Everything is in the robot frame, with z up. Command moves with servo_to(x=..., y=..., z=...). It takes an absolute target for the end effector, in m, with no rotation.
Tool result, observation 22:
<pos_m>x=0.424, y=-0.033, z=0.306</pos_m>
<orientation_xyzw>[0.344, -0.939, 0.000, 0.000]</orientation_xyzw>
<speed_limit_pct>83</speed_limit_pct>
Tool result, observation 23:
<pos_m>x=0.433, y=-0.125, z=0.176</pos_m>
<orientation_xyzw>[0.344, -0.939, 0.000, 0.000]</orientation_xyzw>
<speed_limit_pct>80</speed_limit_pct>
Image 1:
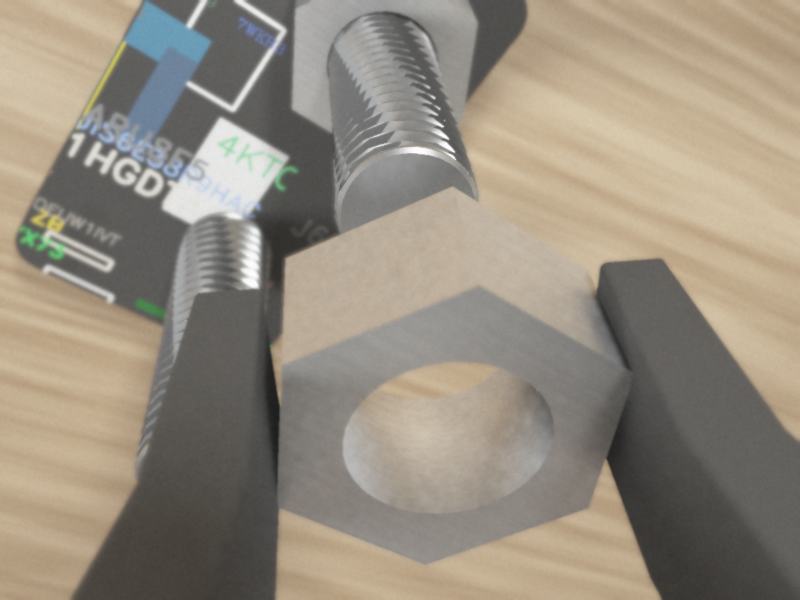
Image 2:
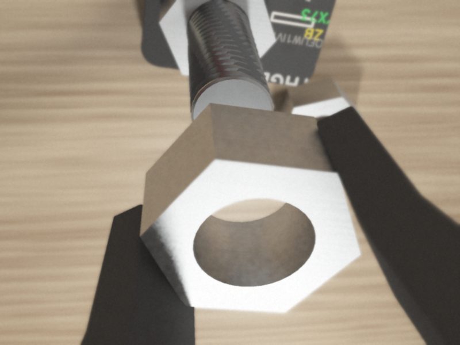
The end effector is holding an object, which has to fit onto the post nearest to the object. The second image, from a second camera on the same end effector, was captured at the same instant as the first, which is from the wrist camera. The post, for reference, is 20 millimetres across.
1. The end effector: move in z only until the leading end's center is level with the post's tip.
servo_to(x=0.433, y=-0.125, z=0.151)
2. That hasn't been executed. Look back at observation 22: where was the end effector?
x=0.424, y=-0.033, z=0.306
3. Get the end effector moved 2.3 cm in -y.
servo_to(x=0.433, y=-0.148, z=0.176)
